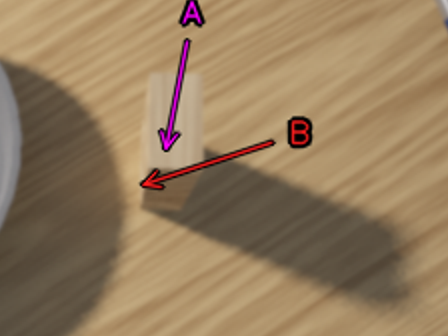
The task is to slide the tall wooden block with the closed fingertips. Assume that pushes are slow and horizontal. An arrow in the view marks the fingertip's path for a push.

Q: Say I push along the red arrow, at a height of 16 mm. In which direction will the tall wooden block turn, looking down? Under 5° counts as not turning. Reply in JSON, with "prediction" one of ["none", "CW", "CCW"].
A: {"prediction": "CW"}
